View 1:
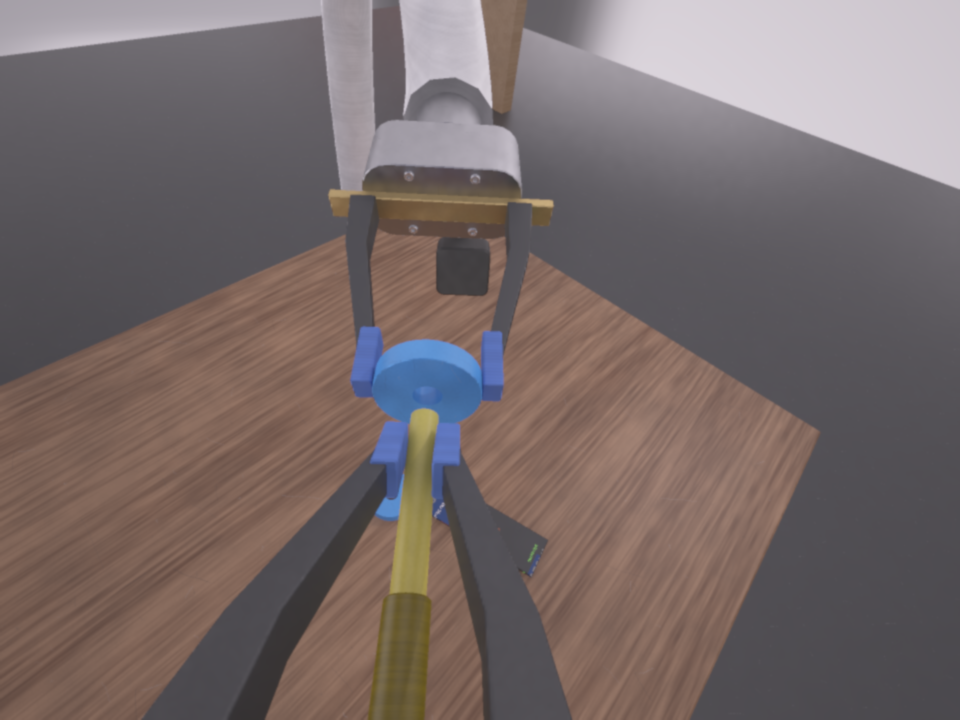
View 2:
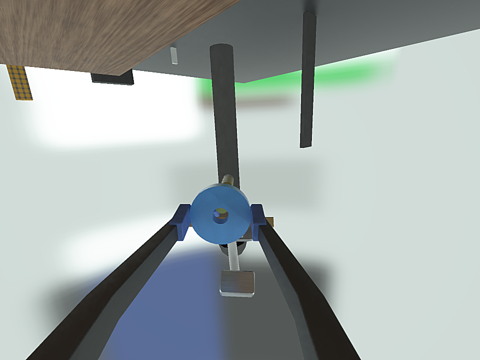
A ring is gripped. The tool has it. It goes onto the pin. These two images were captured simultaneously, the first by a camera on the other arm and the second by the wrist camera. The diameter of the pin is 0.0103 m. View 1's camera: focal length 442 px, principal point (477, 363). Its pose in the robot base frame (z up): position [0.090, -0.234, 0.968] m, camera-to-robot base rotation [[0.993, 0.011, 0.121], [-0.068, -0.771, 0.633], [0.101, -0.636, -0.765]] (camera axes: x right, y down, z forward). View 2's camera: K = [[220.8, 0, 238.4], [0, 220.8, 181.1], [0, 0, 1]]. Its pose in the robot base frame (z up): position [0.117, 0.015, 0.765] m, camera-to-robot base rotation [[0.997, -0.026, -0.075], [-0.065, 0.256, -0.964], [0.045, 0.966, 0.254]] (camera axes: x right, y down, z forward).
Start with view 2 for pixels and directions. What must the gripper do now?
It's lined up and straight, so slide it straight on.

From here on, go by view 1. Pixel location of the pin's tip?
(424, 416)

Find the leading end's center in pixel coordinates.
(427, 396)

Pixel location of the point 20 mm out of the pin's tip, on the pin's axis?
(428, 376)

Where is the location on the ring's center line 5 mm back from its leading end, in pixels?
(428, 386)

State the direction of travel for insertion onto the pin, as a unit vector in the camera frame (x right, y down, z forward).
[0.00, 0.74, -0.68]

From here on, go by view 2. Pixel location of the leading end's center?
(221, 211)

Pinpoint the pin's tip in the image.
(222, 207)

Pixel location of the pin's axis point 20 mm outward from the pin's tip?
(220, 216)

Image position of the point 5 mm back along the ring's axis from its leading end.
(220, 213)

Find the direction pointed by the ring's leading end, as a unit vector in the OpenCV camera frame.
[0.00, -0.20, 0.98]

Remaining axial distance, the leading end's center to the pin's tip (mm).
9.9 mm

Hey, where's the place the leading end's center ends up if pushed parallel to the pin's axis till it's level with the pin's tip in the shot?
(222, 207)

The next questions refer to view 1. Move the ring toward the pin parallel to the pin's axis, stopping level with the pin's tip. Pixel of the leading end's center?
(425, 417)
